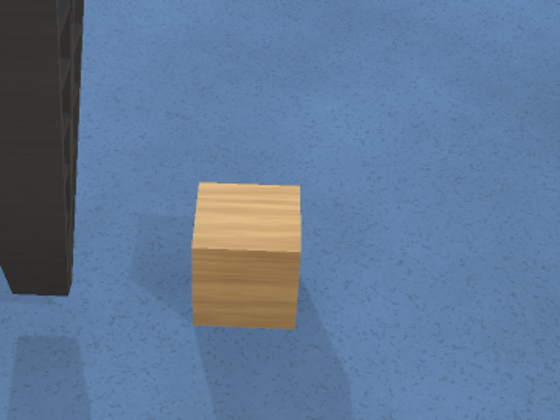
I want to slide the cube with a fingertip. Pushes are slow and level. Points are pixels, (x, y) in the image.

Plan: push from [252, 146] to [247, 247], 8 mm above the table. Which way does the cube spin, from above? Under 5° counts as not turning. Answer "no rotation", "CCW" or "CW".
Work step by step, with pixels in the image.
In the image, it goes mostly down.
The center of mass is at [246, 255]. Projected to the push's height, it's at [246, 265].
The push's line passes through the center of mass.
Pushing down, through the center of mass, slides it with almost no turn.
Answer: no rotation
